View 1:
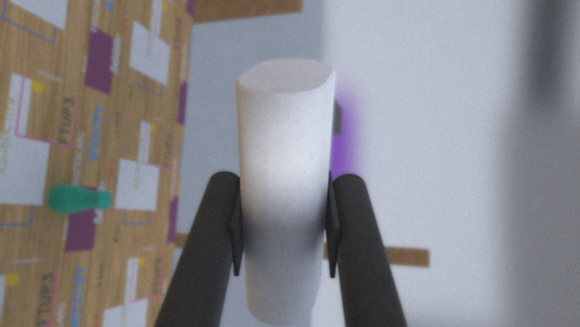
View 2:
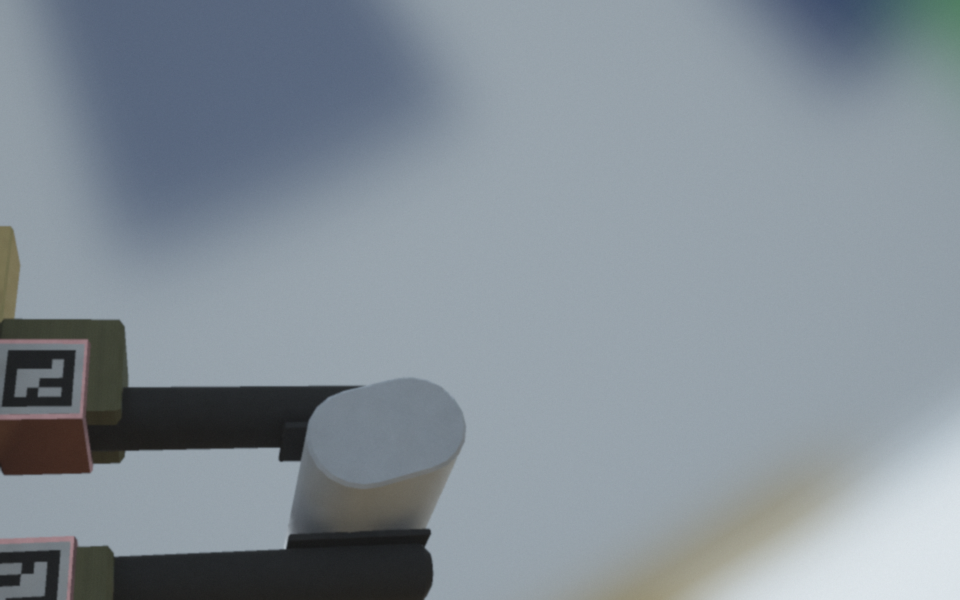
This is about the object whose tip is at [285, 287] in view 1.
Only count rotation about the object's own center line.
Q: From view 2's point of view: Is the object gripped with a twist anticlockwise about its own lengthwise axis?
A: Yes
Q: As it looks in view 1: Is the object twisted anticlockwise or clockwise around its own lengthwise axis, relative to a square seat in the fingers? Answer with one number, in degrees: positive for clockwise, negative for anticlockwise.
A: 15
